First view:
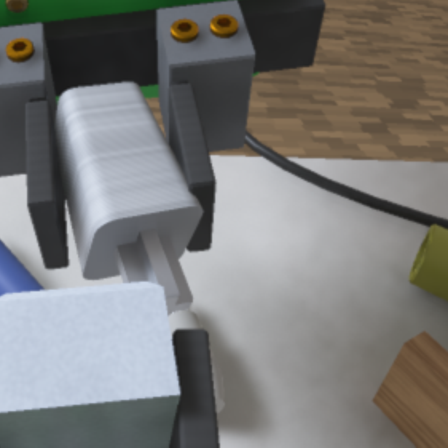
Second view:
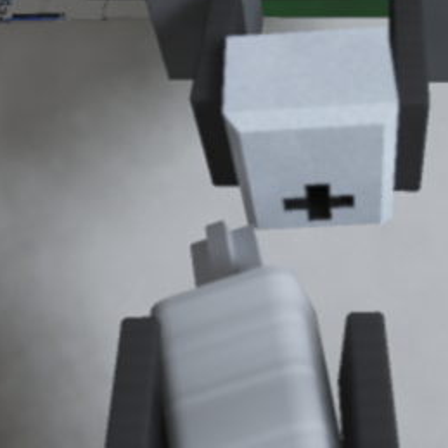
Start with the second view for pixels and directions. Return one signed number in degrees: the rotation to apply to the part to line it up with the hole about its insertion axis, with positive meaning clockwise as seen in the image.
9
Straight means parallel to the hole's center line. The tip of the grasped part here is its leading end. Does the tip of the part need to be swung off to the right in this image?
Yes.
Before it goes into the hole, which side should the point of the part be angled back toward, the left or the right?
It should be angled back toward the right.
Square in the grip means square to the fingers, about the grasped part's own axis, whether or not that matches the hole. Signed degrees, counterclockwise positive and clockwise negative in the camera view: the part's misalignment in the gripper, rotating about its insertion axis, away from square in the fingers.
14°
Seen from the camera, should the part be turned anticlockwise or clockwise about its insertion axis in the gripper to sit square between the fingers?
Clockwise
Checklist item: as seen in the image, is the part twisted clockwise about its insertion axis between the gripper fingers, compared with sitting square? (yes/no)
No
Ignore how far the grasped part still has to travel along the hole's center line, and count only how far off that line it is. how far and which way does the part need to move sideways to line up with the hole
14.4 mm right
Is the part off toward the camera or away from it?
away
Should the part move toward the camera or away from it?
toward
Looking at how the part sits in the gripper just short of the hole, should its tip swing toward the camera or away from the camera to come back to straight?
Its tip should swing 4° toward the camera.
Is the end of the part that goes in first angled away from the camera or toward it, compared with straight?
away
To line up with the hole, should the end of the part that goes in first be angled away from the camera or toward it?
toward
